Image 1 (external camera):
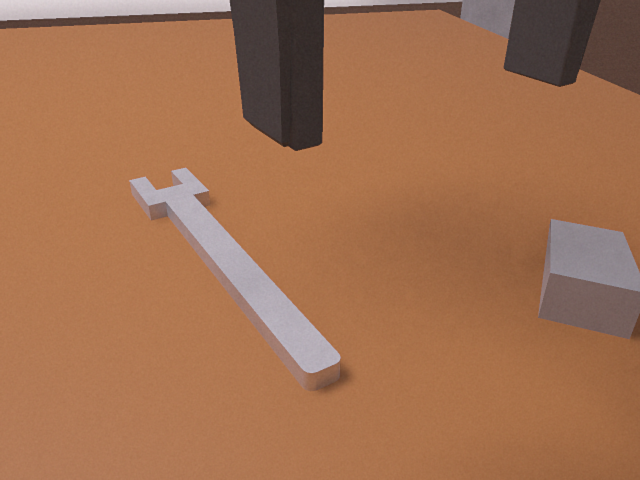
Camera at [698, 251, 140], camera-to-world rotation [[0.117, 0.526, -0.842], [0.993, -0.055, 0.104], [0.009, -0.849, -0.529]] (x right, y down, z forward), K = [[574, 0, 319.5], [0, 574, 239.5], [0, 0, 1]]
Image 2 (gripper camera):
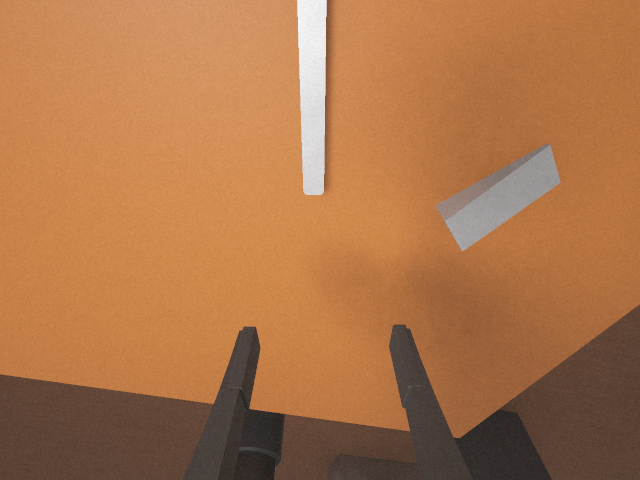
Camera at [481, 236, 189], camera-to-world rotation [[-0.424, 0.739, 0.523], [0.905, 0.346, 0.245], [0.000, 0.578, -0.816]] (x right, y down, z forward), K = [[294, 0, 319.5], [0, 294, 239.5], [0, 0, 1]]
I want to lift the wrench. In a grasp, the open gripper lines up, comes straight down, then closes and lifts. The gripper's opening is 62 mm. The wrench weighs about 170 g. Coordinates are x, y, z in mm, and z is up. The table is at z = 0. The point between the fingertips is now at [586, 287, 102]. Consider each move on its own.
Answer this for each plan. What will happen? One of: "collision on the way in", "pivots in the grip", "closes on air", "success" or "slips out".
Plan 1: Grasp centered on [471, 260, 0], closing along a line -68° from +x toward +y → collision on the way in
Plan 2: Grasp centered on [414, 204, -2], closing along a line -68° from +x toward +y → collision on the way in
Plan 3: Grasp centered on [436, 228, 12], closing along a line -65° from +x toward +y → closes on air
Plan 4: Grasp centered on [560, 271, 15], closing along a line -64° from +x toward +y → closes on air
